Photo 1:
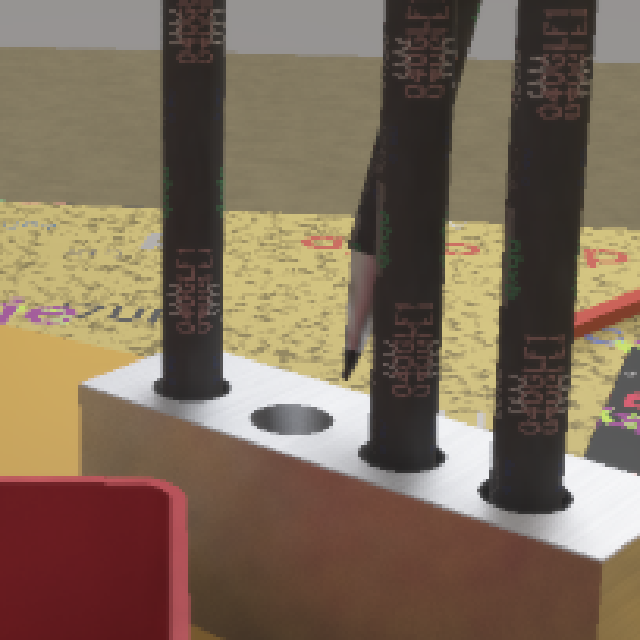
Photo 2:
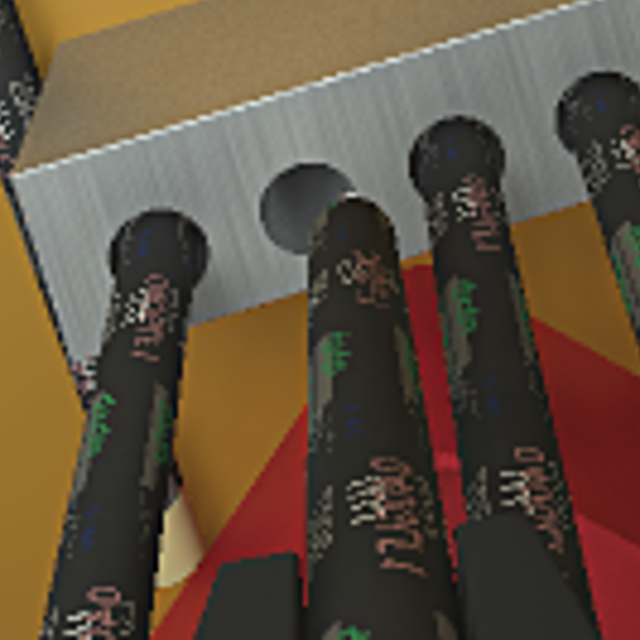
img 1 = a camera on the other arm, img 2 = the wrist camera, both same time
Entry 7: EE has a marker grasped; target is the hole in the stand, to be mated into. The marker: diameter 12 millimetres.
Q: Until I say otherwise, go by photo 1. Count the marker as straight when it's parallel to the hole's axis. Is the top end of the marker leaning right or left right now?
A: Right
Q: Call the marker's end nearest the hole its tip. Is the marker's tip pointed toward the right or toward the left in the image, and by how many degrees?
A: Toward the left, 13°
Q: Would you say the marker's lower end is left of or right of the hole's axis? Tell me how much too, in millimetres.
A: Right, 9.8 mm
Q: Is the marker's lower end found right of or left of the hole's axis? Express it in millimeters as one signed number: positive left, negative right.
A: -9.8
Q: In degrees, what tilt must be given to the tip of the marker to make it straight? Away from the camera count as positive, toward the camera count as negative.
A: +11°
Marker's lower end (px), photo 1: [345, 380]
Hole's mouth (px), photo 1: [291, 419]
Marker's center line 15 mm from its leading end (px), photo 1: [366, 302]
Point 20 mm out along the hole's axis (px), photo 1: [293, 317]
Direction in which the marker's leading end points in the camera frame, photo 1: [-0.24, 0.96, 0.12]
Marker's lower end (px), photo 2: [348, 192]
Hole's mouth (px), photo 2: [309, 209]
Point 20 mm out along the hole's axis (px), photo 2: [308, 293]
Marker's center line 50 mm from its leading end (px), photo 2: [358, 319]
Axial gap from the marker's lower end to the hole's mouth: 8.1 mm
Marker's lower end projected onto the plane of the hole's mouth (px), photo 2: [346, 161]
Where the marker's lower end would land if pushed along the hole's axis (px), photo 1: [344, 421]
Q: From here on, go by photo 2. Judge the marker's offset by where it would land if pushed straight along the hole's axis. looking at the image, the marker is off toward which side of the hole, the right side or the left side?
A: the right side
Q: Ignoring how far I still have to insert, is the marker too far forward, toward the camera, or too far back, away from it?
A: It's too far forward.
